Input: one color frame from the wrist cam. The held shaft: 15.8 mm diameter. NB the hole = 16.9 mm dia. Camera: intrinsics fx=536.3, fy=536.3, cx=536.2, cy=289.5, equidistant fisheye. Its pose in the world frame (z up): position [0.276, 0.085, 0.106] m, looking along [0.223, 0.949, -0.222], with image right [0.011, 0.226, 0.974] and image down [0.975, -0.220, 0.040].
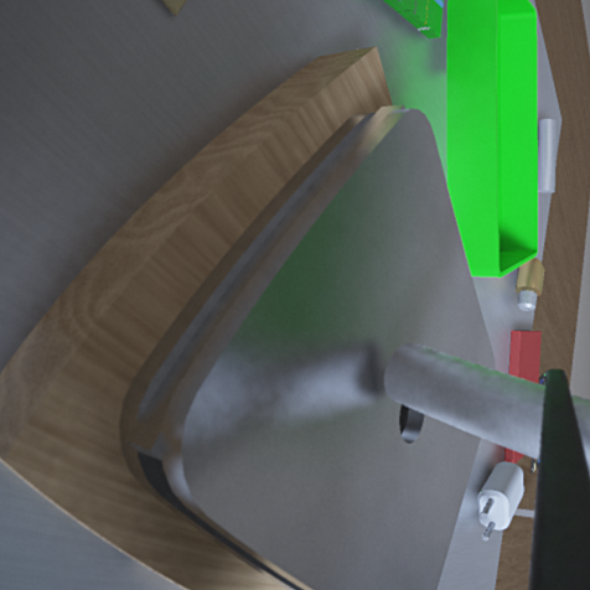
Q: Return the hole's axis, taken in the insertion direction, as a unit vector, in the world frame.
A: [0.00, 0.00, -1.00]
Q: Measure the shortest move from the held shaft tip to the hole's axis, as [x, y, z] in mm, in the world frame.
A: [17.1, 9.6, 0.0]
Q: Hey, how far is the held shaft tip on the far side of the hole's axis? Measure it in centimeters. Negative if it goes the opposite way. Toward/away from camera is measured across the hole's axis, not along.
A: -1.6
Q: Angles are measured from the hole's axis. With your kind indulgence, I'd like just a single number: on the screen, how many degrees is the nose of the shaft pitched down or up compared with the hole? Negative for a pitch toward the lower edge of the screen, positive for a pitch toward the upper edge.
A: +12.3°
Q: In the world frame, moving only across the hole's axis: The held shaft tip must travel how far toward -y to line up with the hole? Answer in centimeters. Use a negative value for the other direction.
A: -1.0
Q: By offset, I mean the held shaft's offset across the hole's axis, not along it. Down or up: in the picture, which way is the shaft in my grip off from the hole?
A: up
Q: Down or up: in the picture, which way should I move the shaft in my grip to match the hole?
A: down
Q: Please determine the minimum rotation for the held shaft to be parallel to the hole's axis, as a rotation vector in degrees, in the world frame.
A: [-18, -5, 0]
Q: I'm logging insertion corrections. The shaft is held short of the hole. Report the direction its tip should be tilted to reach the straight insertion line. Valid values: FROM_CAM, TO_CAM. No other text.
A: TO_CAM
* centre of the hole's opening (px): [412, 414]
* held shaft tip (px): [406, 372]
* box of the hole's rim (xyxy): [399, 385, 424, 443]
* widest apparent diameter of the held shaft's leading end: 61 px
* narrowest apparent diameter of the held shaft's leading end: 39 px
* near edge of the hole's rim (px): [399, 413]
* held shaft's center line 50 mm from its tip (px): [581, 436]
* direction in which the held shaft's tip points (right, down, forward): [-0.86, -0.19, 0.48]
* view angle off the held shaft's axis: 50.5°
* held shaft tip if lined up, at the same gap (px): [426, 416]
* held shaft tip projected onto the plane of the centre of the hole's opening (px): [391, 370]
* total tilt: 18.4°
